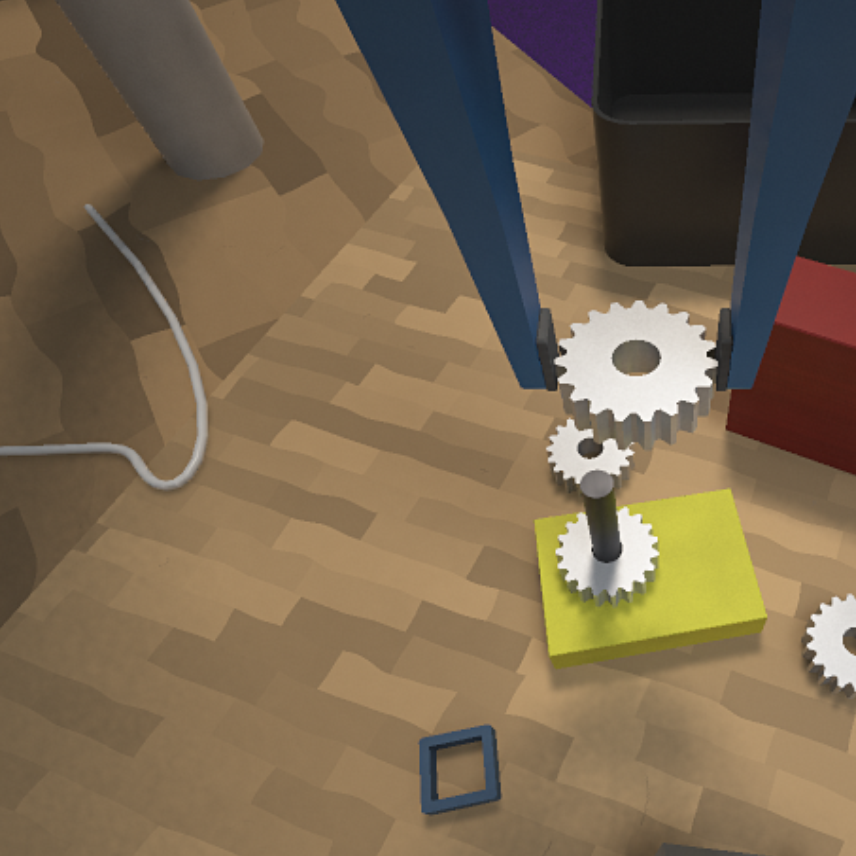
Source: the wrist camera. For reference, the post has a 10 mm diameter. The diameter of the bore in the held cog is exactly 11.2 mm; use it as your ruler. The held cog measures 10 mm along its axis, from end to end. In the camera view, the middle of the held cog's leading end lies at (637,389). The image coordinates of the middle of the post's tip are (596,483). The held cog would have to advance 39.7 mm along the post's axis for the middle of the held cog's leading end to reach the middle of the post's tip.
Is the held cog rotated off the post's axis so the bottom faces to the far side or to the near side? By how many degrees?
0.0°
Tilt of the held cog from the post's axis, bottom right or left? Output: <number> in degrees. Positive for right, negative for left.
0.0
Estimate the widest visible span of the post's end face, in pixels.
34 px
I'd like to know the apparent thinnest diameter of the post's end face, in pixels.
28 px
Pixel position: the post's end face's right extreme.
(613,482)
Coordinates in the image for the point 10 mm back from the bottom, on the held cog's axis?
(636,358)
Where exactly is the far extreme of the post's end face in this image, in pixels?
(595,469)
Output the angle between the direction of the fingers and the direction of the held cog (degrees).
0.0°
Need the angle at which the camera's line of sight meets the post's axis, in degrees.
34.4°
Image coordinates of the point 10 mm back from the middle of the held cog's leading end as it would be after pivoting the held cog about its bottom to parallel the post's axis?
(636,358)
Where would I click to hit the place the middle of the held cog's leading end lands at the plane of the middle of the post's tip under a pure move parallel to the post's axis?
(641,482)
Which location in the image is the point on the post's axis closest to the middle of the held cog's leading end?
(581,391)
